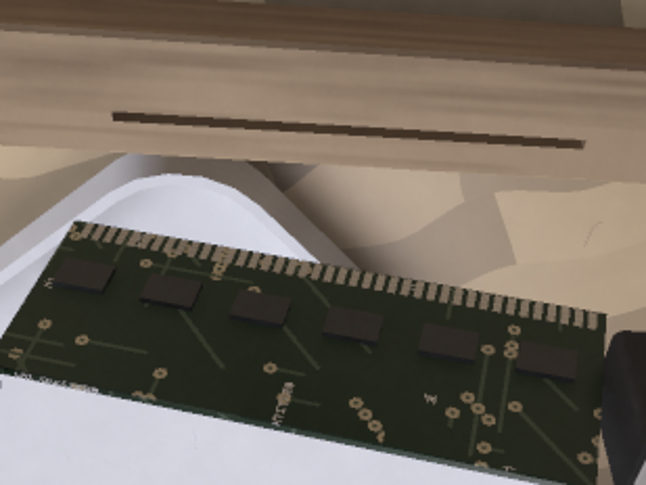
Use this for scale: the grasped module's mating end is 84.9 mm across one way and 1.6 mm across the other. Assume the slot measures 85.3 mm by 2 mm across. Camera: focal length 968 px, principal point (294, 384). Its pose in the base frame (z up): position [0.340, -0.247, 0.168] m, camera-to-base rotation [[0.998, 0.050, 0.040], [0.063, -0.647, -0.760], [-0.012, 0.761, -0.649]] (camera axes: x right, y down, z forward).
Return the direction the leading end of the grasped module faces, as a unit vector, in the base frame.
[0.23, 0.00, -0.97]
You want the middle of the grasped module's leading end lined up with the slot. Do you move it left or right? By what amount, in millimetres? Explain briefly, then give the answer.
Leading end at (329, 267), slot at (351, 130)
Gap along the axis ≈ 35.3 mm
Pushed straight in, it lands at (327, 134)
Its miss has a component of 24.0 px left
Scale that way ≈ 5.57 px/mm
Offset = 24.0 / 5.57 = 4.3 mm
So: right, 4.3 mm
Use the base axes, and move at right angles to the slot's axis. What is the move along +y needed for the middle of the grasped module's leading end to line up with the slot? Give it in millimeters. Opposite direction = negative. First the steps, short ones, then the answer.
Move right ≈ 4.3 mm, along [0.99, 0.12, 0.00]
Move farther from the camera ≈ -0.5 mm, along [0.12, -0.99, 0.00]
y: 4.3 × 0.12 + -0.5 × -0.99 = 1.0 mm
So: 1.0
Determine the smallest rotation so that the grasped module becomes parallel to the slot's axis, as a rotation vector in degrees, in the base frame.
[0, 14, 0]
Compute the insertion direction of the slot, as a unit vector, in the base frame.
[0.00, 0.00, -1.00]
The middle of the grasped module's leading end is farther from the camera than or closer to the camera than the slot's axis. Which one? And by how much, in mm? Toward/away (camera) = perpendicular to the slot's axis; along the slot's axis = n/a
farther, 0.5 mm
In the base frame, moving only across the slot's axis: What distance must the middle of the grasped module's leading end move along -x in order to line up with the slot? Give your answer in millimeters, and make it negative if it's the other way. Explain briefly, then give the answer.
Move right ≈ 4.3 mm, along [0.99, 0.12, 0.00]
Move farther from the camera ≈ -0.5 mm, along [0.12, -0.99, 0.00]
x: 4.3 × 0.99 + -0.5 × 0.12 = 4.2 mm
So: -4.2
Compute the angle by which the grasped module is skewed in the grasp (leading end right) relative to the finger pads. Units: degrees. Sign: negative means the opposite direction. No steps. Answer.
14
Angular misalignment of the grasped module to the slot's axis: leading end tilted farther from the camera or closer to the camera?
farther
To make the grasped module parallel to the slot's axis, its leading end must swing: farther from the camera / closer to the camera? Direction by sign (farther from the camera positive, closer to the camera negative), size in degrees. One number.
-2
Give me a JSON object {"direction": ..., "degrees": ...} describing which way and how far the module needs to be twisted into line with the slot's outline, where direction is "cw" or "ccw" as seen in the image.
{"direction": "cw", "degrees": 3}
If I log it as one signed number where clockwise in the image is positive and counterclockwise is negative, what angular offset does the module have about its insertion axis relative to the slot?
-3°
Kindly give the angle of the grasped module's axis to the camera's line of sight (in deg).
43 degrees
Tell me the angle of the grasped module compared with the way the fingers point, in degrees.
14 degrees
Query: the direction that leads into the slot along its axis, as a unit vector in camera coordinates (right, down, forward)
[0.01, -0.76, 0.65]
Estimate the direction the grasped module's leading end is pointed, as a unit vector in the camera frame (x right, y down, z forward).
[0.25, -0.73, 0.64]
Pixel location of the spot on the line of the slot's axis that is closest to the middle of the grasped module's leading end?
(356, 264)
